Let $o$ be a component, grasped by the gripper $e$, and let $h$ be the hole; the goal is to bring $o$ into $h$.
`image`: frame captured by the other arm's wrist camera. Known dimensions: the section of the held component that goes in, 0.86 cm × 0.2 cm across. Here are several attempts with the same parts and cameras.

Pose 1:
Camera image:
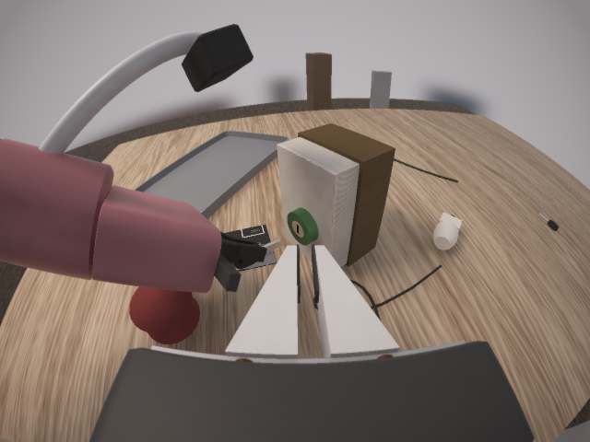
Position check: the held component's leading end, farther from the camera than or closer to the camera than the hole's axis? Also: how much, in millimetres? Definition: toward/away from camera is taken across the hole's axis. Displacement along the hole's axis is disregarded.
farther, 1.1 mm
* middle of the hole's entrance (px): [297, 229]

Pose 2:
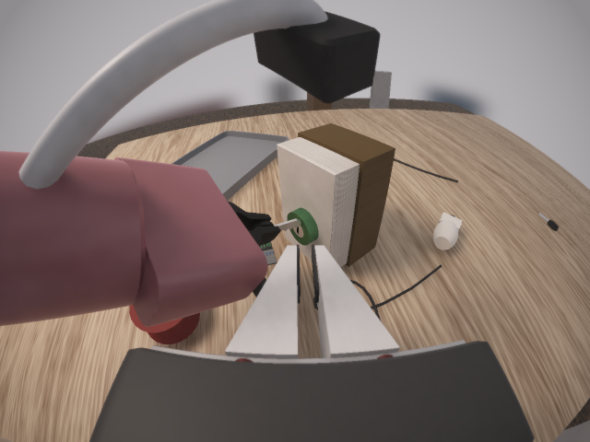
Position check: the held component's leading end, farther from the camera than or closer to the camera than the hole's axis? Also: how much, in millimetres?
closer, 10.2 mm
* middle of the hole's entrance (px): [297, 229]

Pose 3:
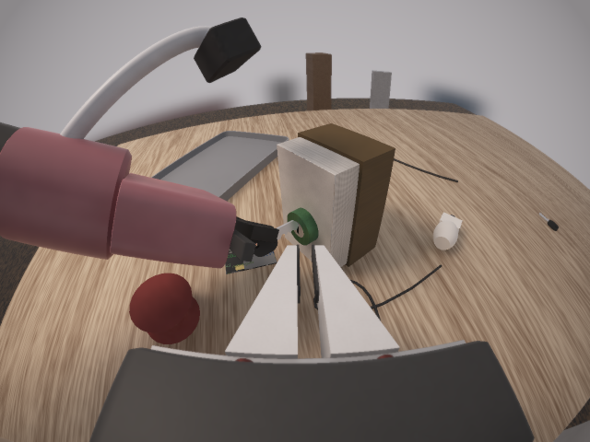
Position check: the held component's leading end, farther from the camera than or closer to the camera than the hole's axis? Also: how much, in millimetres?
closer, 4.4 mm
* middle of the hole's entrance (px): [297, 229]

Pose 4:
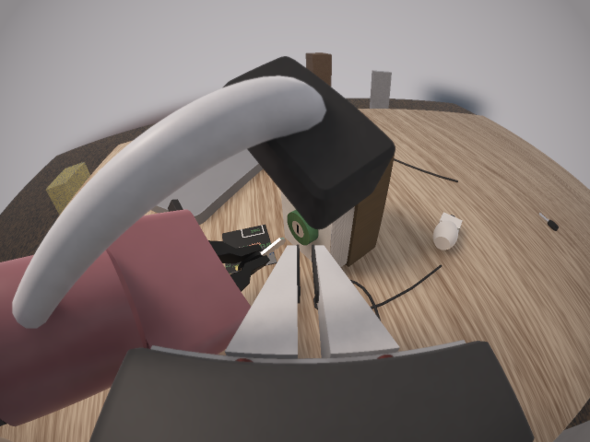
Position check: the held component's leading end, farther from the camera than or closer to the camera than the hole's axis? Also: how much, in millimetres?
closer, 4.5 mm
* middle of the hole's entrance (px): [297, 229]

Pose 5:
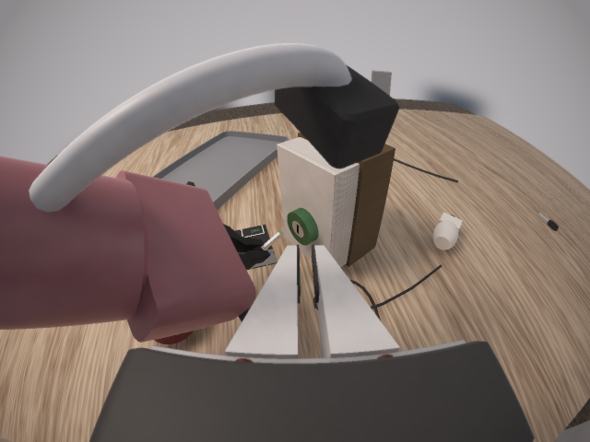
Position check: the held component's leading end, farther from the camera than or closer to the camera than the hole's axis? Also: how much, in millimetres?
farther, 1.9 mm
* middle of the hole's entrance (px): [297, 229]
